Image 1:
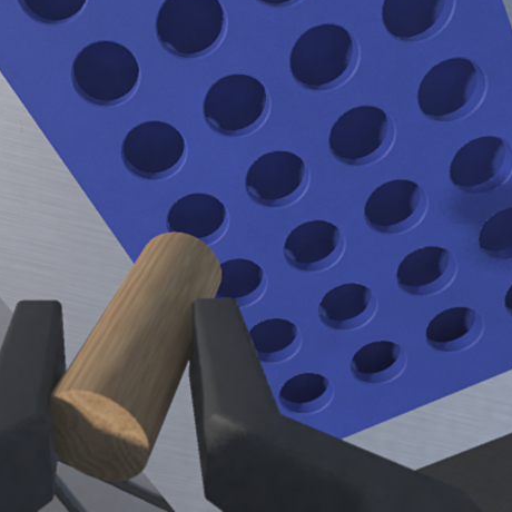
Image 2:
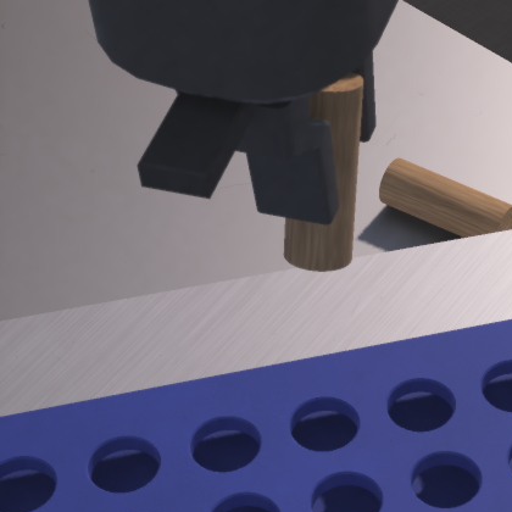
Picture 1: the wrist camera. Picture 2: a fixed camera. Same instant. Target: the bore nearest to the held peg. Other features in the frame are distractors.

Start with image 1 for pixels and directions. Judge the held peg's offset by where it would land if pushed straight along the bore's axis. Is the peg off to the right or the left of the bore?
It's off to the right.

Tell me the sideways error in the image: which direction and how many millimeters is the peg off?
Right, 2 mm

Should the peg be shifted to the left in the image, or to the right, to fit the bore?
It should be shifted to the left.

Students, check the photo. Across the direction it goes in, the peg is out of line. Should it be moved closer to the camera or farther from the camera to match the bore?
Farther

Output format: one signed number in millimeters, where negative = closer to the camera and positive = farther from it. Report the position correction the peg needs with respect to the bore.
3

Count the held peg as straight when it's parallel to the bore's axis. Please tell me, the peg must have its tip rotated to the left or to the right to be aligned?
To the left.
